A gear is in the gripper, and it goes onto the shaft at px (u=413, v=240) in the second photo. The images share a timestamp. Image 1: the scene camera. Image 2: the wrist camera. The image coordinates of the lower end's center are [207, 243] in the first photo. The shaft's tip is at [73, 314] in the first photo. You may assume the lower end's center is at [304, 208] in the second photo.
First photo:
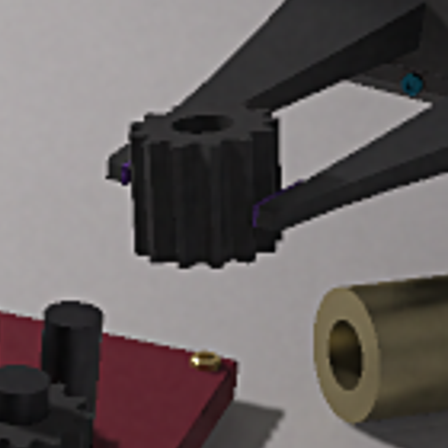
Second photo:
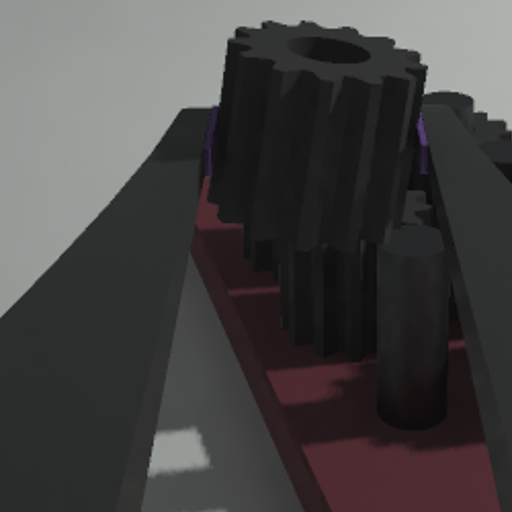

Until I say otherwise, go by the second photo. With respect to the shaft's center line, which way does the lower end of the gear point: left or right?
left
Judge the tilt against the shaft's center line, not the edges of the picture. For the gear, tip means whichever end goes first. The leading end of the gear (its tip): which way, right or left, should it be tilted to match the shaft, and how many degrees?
Right, 9°
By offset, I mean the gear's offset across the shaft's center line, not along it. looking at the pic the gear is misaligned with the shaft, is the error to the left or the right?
to the left
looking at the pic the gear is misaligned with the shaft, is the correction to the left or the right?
to the right
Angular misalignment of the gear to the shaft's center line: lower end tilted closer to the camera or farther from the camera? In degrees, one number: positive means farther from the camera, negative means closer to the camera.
-1
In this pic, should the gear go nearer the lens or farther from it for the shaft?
Farther
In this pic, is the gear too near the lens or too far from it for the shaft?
Too near
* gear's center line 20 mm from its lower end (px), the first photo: [203, 138]
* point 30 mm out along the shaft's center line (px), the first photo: [85, 163]
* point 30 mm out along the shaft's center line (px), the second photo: [414, 51]
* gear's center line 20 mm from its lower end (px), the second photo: [325, 69]
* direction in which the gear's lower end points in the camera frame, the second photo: [-0.14, 0.97, 0.21]
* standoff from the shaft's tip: 13.3 mm
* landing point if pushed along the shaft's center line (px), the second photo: [305, 297]
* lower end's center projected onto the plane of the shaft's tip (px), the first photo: [200, 309]
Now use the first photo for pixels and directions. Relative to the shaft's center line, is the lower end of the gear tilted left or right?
right
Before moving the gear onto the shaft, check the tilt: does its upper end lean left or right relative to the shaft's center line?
left
